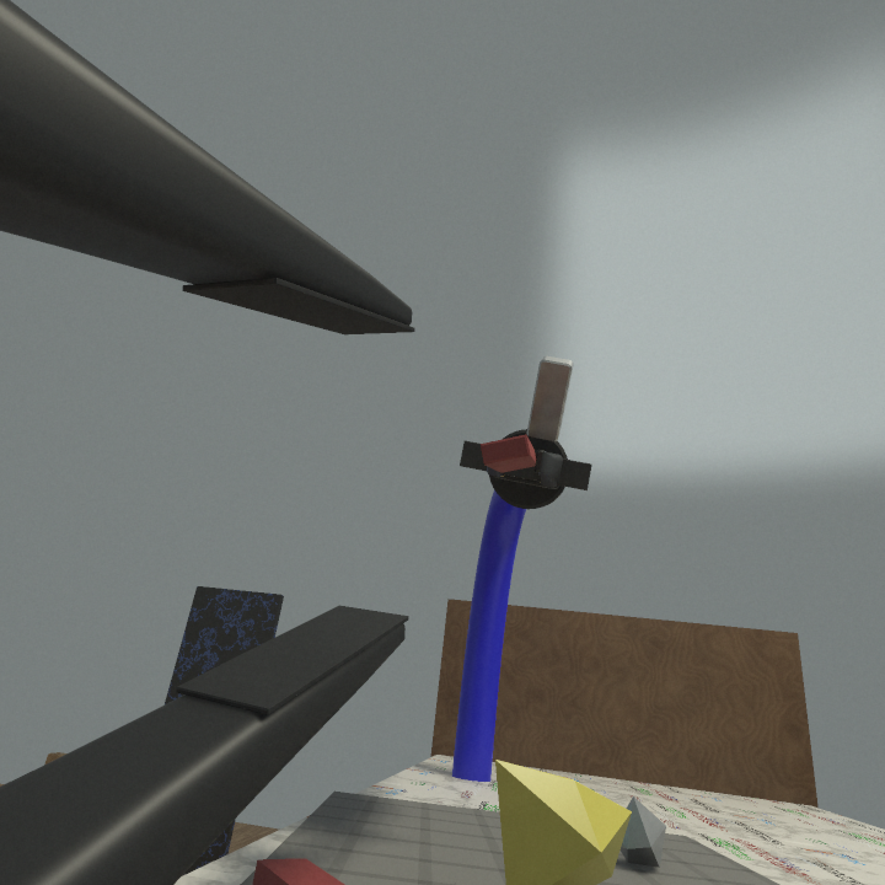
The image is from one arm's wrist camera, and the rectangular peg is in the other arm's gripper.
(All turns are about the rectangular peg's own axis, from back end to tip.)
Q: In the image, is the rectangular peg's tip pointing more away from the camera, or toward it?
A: toward
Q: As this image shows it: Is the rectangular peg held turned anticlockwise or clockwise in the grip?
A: anticlockwise
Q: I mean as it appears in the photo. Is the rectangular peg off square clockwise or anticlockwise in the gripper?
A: anticlockwise
